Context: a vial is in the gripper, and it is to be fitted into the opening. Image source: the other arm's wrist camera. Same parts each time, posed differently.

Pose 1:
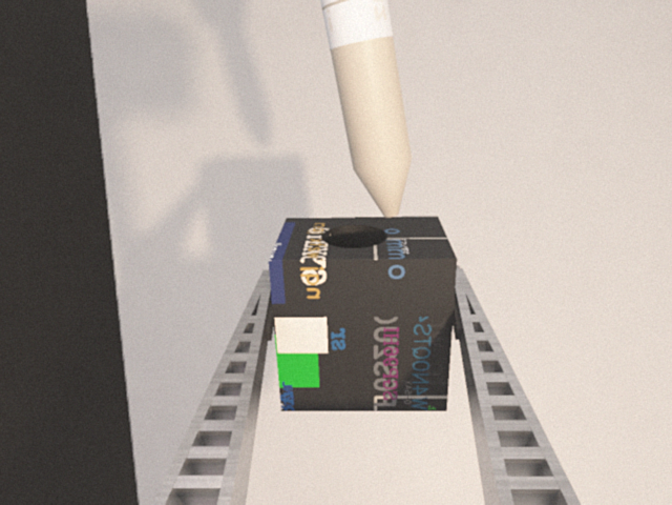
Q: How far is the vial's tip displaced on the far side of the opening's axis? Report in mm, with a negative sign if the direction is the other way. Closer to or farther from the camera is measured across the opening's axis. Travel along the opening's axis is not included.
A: 3.1

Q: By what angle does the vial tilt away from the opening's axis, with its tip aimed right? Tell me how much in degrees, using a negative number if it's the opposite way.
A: 10

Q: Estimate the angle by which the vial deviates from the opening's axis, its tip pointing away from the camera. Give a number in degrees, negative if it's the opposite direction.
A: -4

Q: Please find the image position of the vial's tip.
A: (391, 215)

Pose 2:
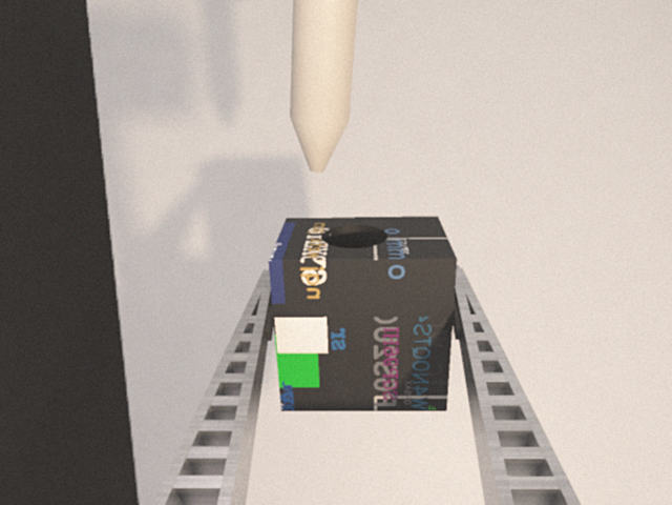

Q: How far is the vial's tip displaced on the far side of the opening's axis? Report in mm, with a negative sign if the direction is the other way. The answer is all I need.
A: 10.6

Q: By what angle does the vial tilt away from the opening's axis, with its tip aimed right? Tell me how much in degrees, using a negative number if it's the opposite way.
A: -5

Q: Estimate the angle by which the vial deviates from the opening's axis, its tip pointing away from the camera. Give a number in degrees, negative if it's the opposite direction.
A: 2

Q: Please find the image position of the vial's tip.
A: (317, 170)

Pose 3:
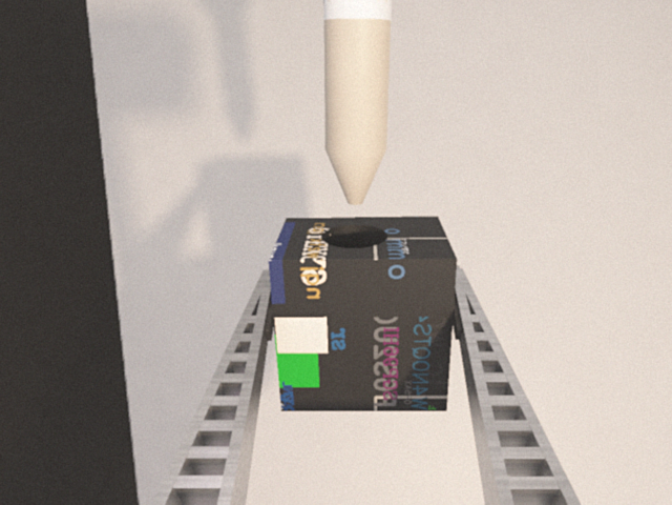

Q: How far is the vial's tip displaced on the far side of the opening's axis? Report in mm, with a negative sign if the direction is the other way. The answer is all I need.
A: 0.3

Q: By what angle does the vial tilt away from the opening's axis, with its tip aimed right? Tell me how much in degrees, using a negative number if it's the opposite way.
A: -1

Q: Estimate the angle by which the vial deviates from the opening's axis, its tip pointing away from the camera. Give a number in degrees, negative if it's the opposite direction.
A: -2

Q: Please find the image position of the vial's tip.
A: (355, 202)

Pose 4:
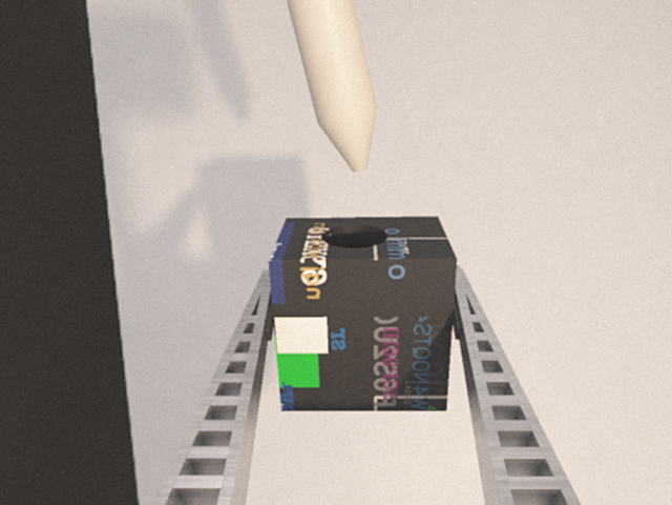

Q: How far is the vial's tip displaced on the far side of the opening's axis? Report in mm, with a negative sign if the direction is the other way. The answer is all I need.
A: 2.9

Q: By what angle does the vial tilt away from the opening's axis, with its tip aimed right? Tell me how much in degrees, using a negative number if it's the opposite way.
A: 13

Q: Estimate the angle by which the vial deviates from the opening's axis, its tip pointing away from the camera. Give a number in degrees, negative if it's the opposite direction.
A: -4

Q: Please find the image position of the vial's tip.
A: (360, 169)

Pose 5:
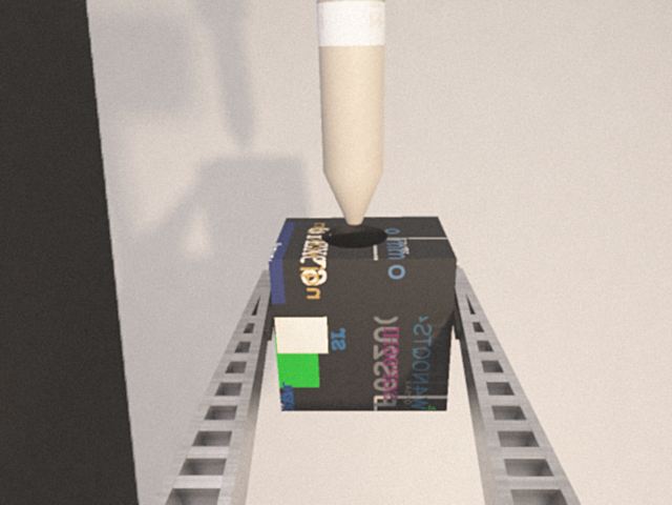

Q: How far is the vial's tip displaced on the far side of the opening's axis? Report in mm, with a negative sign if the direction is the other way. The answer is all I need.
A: 0.0

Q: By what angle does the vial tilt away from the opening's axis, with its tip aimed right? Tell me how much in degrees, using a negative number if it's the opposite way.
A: 0

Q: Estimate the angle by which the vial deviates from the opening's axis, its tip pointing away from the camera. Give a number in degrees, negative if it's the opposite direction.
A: 0

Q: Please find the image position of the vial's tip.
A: (354, 222)

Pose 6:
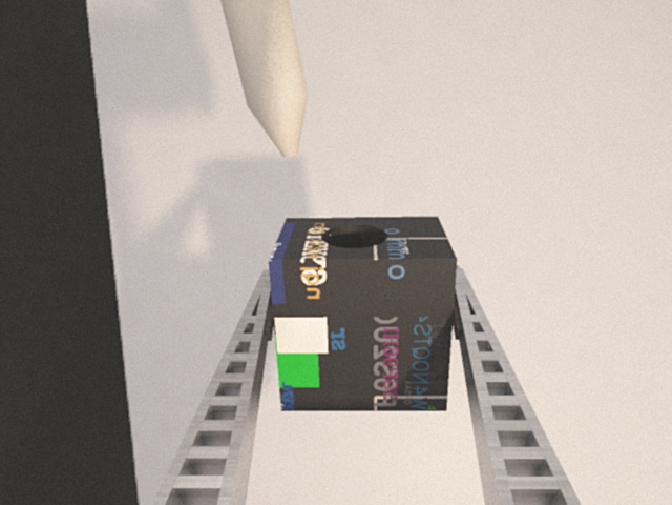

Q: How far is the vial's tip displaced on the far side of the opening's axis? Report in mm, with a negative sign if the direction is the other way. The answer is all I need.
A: 4.5

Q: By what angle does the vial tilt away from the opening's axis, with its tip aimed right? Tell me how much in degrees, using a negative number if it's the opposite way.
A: 10

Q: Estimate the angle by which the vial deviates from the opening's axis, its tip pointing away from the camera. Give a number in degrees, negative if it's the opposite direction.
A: -3

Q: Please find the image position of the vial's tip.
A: (290, 155)

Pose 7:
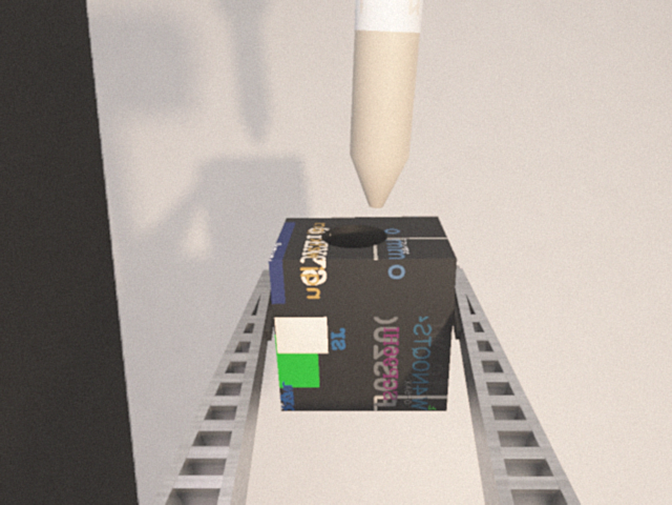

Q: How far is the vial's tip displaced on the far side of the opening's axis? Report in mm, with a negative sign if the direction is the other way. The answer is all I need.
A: 5.4

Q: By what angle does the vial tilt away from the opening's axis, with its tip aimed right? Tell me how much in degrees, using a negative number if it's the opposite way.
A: -3

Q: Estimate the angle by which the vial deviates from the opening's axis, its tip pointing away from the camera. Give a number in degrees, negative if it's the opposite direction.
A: 1

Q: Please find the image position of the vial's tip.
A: (376, 206)
